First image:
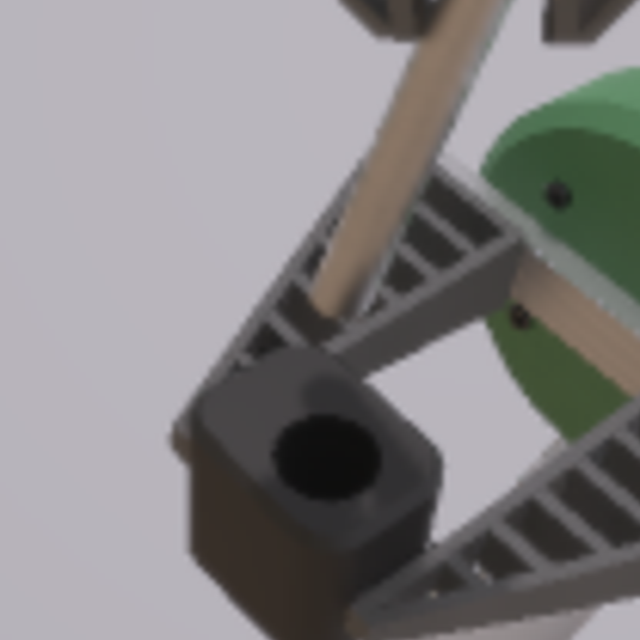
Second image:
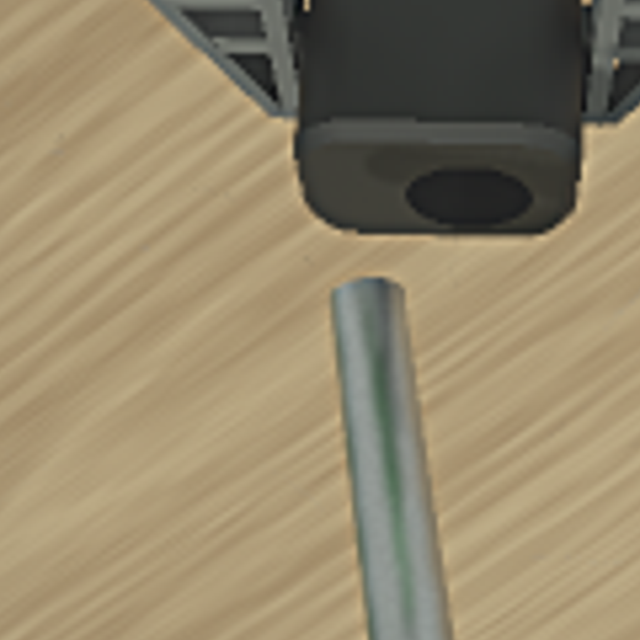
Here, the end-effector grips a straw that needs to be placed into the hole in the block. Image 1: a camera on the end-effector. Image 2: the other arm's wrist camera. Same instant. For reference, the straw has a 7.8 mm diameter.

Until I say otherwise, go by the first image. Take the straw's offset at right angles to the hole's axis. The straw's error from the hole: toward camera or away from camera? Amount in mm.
Away from camera, 13.5 mm.
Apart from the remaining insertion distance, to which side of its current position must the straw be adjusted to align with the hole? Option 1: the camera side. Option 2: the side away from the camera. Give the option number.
1
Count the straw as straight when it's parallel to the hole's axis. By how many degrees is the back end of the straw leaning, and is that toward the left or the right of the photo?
11°, toward the right.
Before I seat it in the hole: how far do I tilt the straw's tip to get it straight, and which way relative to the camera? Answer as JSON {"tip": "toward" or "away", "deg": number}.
{"tip": "toward", "deg": 3}
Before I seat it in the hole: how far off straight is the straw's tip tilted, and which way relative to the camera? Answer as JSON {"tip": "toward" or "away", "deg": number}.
{"tip": "away", "deg": 3}
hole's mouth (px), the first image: [327, 457]
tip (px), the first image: [340, 297]
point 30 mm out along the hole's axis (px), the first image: [346, 306]
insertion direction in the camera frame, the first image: [-0.15, 0.77, 0.61]
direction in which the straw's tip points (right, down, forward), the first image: [-0.33, 0.70, 0.63]
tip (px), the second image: [366, 297]
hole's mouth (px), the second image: [469, 198]
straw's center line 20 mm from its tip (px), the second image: [389, 479]
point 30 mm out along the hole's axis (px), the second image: [461, 453]
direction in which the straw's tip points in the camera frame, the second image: [-0.15, -0.81, 0.57]
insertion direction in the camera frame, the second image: [0.02, -0.87, 0.50]
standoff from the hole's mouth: 16.6 mm
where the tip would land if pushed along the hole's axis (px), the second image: [376, 155]
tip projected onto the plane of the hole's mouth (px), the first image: [330, 377]
